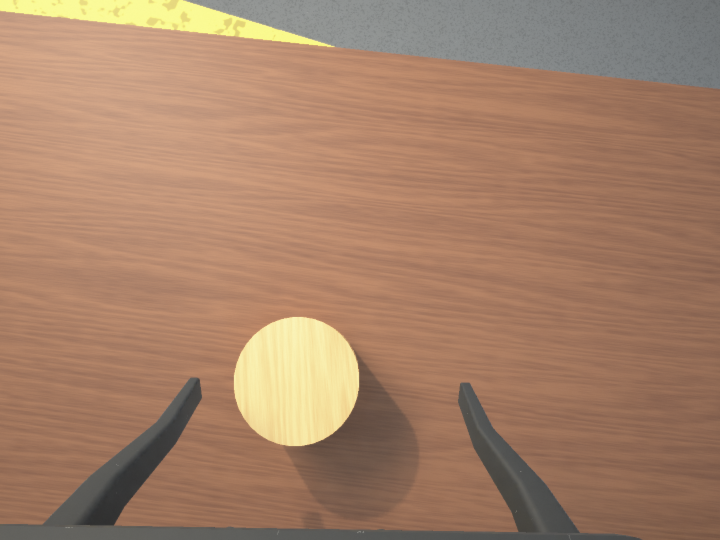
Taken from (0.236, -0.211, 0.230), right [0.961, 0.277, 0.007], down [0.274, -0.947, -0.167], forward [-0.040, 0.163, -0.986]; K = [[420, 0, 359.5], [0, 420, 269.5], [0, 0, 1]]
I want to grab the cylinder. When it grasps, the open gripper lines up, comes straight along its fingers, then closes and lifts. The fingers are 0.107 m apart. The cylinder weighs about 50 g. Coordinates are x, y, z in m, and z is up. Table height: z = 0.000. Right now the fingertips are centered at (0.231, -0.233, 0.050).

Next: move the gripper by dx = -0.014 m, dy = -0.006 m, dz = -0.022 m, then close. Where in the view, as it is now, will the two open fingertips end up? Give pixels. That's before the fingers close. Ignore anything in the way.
(185, 388) and (415, 392)

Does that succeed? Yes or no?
Yes
